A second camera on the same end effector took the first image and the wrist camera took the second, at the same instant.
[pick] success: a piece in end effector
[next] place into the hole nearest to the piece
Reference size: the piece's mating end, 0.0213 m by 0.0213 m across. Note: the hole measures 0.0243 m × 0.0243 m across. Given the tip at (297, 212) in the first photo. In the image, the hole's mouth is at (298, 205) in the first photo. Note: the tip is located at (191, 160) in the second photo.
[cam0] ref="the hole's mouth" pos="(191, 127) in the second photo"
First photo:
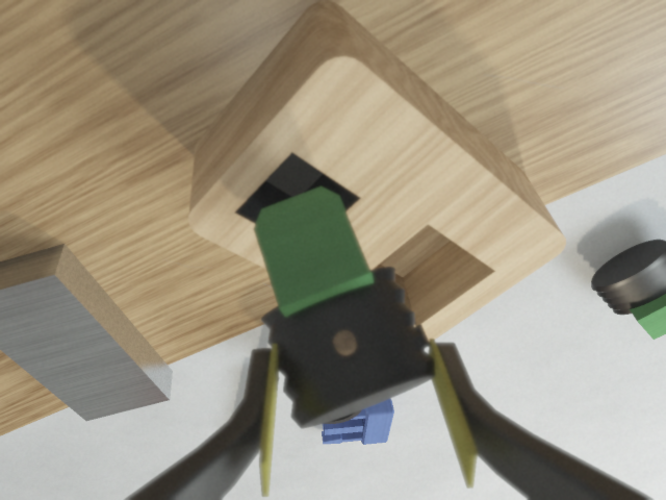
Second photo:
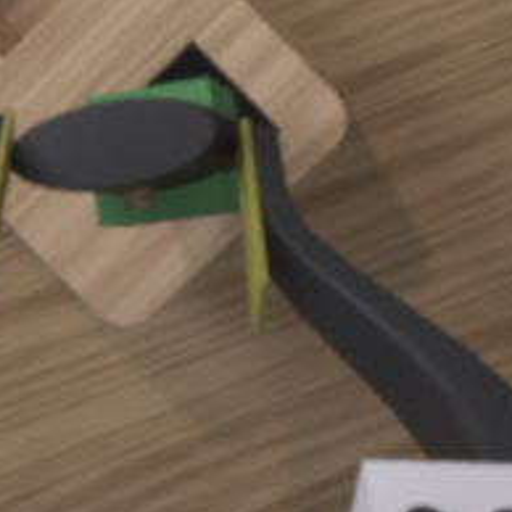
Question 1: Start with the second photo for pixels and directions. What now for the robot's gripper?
Tilt the piece's rear end 11° right and 18° down in the image, pivoting on its tip. Roll it 34° counterclockwise, as seen from its rear end. Move the piece 4.2 mm up in the image. Then slide it straight in.
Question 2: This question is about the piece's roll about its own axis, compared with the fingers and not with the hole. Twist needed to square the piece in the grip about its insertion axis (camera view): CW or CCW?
CW
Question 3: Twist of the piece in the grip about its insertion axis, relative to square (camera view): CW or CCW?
CCW
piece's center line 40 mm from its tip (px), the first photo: (352, 359)
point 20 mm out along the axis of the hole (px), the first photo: (304, 257)
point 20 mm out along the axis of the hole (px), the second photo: (186, 156)
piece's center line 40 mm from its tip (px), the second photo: (129, 147)
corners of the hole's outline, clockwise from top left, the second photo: (102, 125), (192, 39), (281, 129), (190, 214)
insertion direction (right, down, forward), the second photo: [0.05, -0.14, 0.99]
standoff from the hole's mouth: 8.0 mm
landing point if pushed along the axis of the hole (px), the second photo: (193, 149)
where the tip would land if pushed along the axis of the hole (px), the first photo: (295, 193)
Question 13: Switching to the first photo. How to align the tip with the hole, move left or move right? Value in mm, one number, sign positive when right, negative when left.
0.3
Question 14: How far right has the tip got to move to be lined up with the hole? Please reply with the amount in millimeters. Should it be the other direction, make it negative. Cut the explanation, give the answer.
0.3
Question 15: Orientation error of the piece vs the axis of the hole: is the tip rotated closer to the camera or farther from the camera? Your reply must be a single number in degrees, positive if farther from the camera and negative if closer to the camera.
-18
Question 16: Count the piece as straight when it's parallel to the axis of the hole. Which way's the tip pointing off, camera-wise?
Toward the camera.
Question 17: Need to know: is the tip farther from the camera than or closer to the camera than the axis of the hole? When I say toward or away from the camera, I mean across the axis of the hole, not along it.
closer
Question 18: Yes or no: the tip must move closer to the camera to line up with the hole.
no
